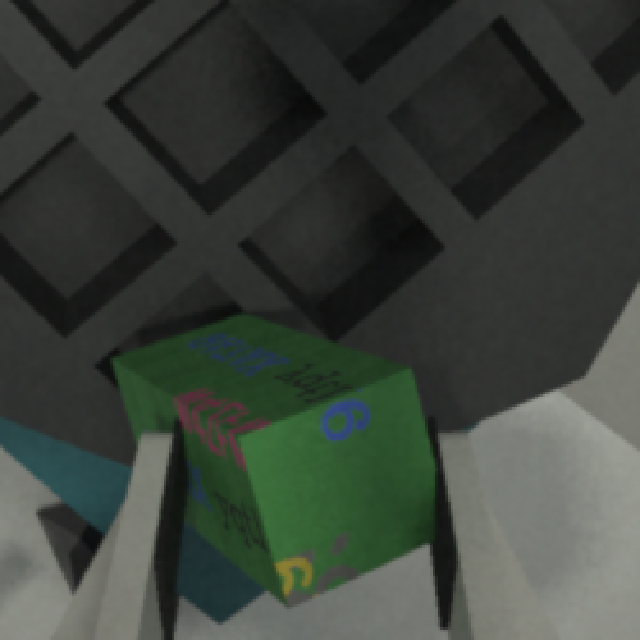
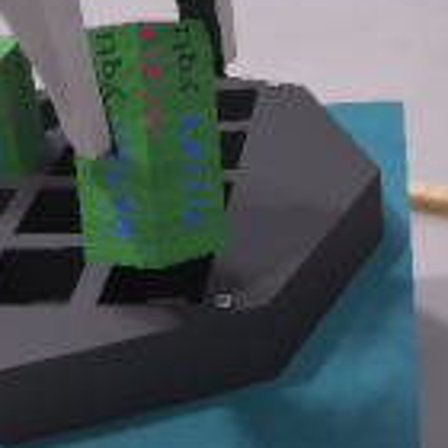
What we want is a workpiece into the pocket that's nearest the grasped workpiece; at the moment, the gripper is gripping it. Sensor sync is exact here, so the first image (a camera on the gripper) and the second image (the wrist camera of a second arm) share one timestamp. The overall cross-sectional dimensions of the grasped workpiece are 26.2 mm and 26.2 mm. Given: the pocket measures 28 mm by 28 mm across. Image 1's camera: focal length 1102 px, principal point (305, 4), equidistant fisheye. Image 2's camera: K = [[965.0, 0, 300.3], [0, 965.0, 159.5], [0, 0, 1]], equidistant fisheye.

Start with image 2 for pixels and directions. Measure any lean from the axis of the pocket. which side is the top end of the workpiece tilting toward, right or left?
right
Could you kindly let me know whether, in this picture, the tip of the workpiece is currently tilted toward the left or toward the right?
The tip is tilted toward the left.
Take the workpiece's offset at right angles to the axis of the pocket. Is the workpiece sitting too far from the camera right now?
No
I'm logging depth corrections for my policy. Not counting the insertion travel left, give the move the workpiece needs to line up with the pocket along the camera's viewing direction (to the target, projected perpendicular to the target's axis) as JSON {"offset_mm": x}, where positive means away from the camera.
{"offset_mm": 3}
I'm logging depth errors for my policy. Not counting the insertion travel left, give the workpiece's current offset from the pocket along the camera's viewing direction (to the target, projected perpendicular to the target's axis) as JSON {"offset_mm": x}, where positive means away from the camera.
{"offset_mm": -3}
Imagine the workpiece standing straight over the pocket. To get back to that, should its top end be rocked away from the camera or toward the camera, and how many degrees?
Toward the camera, 21 degrees.
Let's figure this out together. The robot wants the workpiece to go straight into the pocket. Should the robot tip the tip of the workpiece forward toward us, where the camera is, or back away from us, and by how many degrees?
Back away from us, 21 degrees.
